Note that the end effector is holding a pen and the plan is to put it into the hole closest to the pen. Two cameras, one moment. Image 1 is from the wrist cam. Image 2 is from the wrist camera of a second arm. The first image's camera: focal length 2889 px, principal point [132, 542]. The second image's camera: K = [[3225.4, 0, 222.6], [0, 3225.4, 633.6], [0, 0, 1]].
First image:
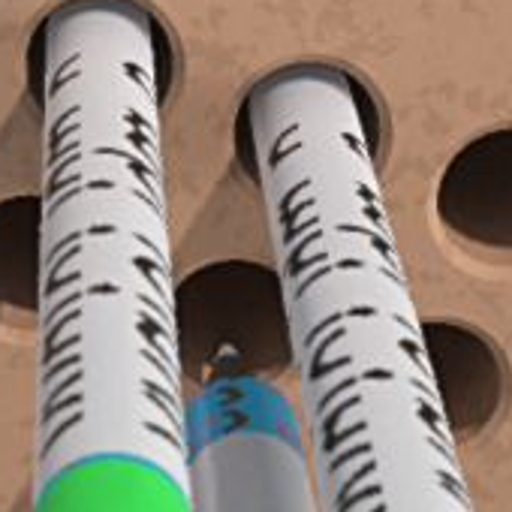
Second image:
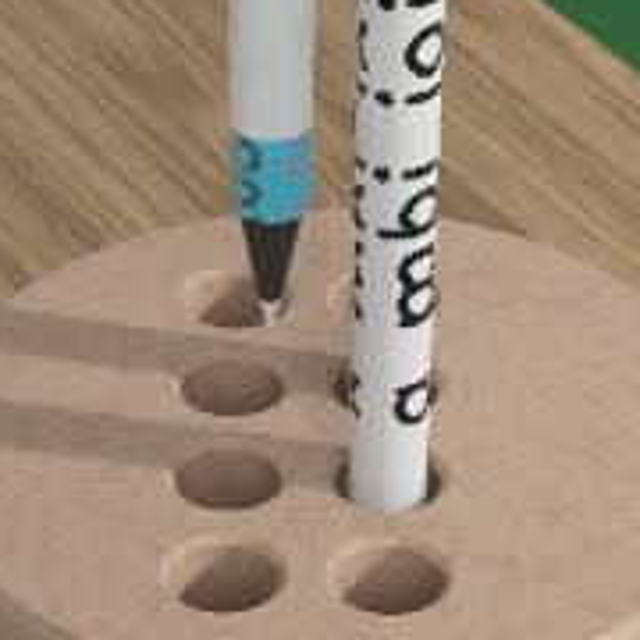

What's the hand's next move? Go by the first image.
Shift the pen 5.1 mm away from the camera. Then guide it straight in.

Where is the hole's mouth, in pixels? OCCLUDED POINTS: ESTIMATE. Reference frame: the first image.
[234, 330]

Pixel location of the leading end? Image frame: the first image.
[226, 349]

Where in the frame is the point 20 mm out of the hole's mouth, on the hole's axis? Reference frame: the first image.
[248, 434]

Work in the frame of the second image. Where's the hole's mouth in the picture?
[228, 473]

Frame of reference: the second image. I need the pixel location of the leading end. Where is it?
[270, 325]

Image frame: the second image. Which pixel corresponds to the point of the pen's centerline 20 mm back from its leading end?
[271, 153]

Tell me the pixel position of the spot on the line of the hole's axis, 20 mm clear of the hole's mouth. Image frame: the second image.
[226, 310]

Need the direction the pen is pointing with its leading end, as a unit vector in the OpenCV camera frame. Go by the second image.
[0.00, 0.77, 0.64]

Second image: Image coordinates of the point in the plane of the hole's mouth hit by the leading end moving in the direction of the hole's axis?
[270, 456]

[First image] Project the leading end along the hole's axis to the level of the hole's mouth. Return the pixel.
[216, 269]
